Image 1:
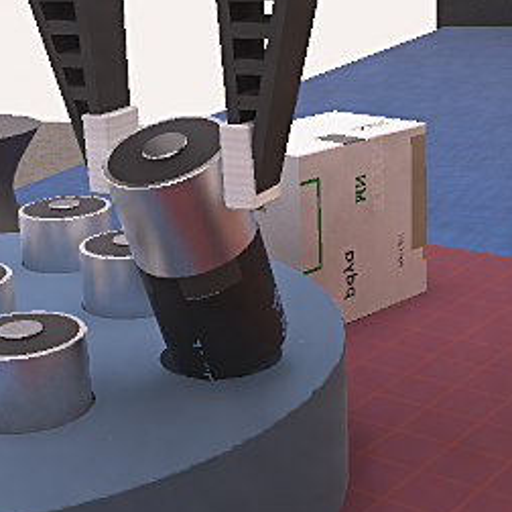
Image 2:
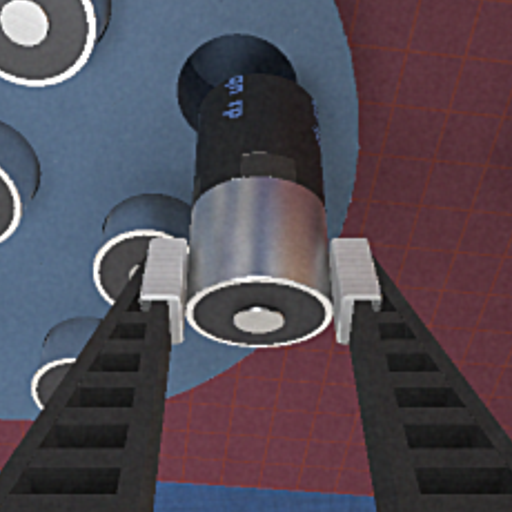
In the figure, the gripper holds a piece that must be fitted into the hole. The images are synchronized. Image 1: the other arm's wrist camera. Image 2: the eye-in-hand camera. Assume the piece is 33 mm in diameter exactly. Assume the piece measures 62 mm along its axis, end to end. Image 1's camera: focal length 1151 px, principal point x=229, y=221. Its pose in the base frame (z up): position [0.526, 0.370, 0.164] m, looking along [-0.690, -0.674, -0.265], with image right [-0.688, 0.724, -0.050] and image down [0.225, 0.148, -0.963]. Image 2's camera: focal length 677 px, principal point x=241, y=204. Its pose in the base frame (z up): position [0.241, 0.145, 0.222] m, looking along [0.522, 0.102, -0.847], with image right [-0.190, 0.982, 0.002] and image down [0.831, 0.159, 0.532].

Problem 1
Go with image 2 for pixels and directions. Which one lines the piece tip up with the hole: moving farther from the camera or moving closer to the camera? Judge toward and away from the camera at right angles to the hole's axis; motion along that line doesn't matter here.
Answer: Closer
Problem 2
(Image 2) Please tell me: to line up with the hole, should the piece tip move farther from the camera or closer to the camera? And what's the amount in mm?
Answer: Closer, 4 mm
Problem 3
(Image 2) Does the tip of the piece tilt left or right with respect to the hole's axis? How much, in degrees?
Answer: Right, 1.3°
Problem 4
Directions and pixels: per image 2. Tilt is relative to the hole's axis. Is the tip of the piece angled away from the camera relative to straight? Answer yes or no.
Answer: no
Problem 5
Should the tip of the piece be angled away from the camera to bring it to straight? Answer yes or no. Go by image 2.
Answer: yes
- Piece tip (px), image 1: x=228, y=339
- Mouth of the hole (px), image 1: x=221, y=354
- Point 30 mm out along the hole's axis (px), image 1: x=215, y=251
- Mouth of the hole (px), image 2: x=237, y=93
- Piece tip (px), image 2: x=258, y=117
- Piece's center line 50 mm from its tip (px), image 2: x=258, y=273
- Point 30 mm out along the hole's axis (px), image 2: x=237, y=141
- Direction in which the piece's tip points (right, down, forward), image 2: [0.01, -0.80, 0.60]
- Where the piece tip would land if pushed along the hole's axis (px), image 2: x=257, y=107
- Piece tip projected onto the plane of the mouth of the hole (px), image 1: x=230, y=363
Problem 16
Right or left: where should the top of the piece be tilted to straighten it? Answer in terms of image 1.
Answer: right
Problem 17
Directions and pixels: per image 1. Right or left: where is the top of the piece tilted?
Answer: left
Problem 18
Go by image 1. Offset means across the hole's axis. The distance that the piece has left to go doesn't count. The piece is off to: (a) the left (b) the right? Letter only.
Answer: b
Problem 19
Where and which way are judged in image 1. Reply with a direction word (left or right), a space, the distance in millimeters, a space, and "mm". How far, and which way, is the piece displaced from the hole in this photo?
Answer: right 2 mm
